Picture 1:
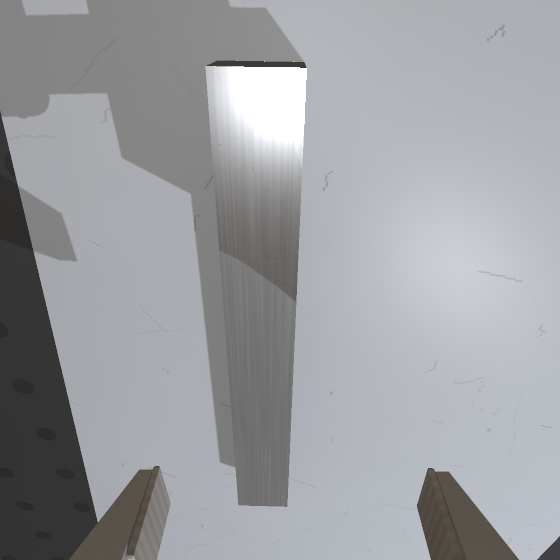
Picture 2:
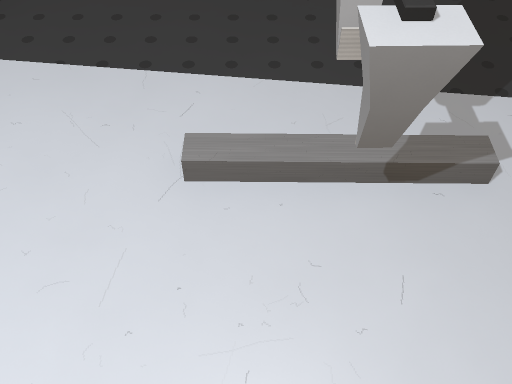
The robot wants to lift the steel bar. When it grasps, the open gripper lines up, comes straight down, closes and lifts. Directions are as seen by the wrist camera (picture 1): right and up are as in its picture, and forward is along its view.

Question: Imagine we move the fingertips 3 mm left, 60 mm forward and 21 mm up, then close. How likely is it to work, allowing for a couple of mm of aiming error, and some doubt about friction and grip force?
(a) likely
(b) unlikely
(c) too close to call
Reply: a

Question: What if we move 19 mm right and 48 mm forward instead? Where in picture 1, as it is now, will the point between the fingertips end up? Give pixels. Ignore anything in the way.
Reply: [340, 420]

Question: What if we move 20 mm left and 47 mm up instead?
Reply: [214, 299]

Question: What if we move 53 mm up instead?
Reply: [292, 278]

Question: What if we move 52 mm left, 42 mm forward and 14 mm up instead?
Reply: [143, 386]
